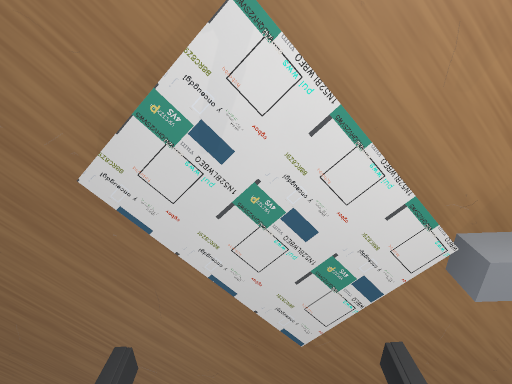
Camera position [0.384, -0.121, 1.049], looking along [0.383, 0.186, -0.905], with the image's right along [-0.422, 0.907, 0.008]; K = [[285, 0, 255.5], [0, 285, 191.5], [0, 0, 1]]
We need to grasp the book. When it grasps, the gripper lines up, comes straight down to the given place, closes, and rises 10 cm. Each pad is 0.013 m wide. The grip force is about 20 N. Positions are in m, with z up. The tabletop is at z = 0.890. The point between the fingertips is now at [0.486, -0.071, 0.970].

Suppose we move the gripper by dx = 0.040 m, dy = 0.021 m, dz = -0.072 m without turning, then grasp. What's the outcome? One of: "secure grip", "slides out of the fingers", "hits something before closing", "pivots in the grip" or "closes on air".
hits something before closing

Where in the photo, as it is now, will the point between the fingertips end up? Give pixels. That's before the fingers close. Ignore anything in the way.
[259, 302]
